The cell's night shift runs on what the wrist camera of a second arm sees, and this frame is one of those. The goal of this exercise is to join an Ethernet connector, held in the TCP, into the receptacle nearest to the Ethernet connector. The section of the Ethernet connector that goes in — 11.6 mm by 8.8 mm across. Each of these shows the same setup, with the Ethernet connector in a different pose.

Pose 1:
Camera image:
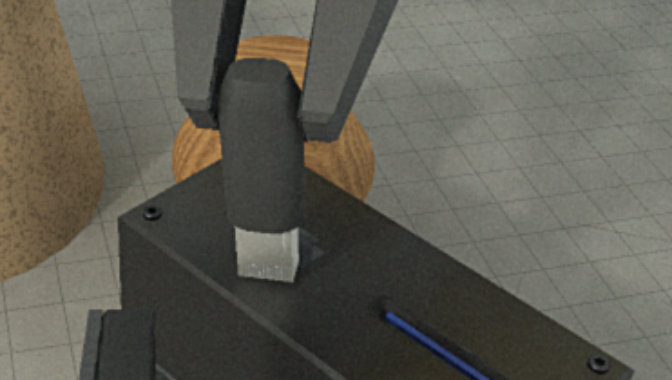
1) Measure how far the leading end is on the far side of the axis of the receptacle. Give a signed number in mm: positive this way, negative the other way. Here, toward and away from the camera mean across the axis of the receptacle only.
-8.9
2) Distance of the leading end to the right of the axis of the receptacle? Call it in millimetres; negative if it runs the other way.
-4.6
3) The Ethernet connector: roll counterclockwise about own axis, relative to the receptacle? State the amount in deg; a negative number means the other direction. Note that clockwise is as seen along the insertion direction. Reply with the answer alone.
31.7
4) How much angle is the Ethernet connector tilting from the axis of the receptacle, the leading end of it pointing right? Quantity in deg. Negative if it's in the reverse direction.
6.0
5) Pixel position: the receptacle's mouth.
(292, 245)
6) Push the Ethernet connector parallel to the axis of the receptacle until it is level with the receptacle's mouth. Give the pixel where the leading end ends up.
(268, 271)
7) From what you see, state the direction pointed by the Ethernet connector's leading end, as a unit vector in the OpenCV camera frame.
[0.05, 0.76, 0.65]

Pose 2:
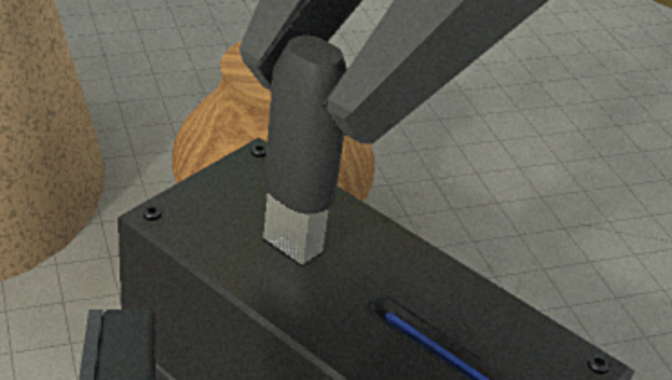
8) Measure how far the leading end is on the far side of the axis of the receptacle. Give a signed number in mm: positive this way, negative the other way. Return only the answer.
0.0
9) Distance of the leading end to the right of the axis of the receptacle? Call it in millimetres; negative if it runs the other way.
0.0
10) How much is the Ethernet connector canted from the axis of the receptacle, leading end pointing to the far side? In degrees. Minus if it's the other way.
0.0
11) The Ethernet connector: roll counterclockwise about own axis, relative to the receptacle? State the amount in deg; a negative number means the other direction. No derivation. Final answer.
0.0
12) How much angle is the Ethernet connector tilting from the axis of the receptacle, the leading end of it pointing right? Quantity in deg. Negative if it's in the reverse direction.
0.0
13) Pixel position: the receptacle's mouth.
(292, 245)
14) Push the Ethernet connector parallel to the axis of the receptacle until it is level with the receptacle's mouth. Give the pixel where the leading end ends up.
(292, 245)
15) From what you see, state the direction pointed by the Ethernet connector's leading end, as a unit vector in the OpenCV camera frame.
[-0.05, 0.76, 0.65]
